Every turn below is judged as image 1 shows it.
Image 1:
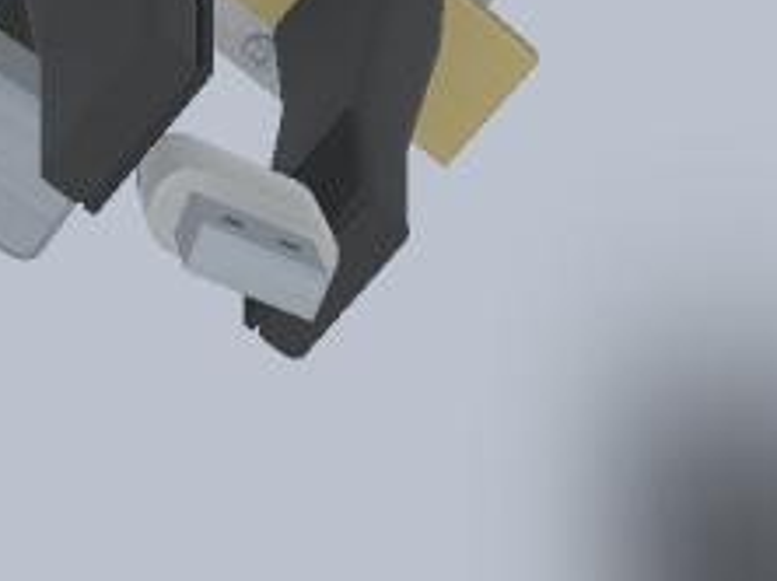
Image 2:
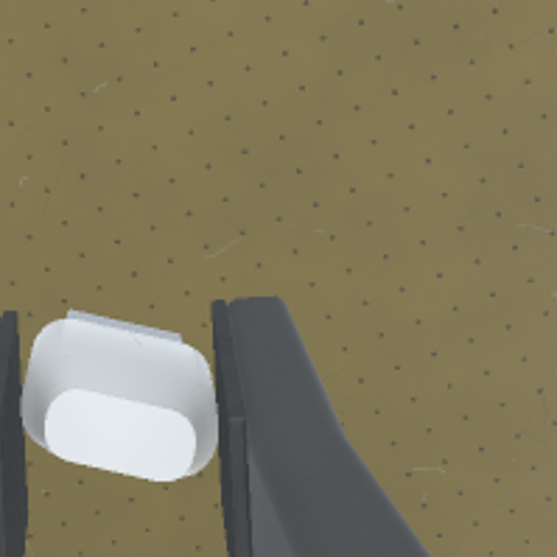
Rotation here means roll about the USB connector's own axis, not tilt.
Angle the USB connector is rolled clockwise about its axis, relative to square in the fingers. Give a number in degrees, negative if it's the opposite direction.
-15
